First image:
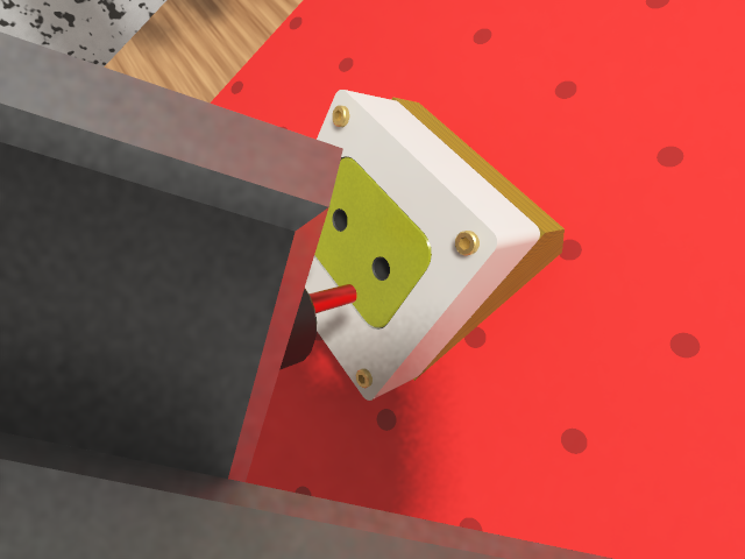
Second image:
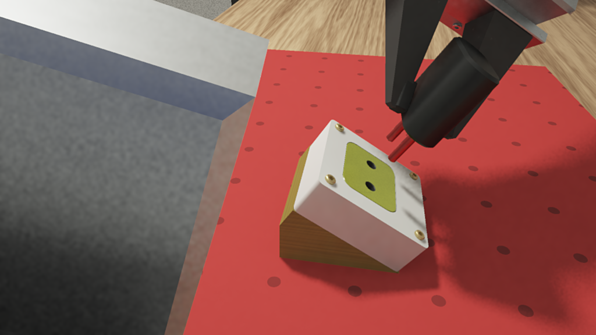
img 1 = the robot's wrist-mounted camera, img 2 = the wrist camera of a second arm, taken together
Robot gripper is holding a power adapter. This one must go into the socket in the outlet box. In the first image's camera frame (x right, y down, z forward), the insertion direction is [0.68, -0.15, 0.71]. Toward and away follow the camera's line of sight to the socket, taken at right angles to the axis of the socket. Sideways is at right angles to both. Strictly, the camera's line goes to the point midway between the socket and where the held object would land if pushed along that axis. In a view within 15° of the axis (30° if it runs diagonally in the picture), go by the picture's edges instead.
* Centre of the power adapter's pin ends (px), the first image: [327, 265]
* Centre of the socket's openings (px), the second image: [370, 175]
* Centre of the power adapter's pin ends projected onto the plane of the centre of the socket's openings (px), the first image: [371, 257]

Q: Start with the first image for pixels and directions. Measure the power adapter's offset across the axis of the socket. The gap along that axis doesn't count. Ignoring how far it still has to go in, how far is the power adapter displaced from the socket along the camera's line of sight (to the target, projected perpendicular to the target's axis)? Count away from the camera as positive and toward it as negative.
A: -3.6 mm
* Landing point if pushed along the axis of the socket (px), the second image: [371, 169]
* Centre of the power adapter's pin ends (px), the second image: [389, 149]
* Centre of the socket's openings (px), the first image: [359, 243]
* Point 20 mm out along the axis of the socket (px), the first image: [298, 251]
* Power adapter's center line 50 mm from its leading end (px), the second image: [464, 70]

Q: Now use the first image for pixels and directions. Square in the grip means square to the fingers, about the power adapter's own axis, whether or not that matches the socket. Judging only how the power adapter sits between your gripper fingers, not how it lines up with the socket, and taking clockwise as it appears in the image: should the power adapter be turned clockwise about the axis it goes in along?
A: No

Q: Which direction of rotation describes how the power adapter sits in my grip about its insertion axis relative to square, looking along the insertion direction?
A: Clockwise
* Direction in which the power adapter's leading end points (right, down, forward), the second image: [-0.53, 0.66, 0.53]
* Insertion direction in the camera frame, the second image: [-0.52, 0.65, 0.55]
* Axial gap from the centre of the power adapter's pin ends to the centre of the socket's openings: 15.0 mm
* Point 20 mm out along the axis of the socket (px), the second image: [396, 148]
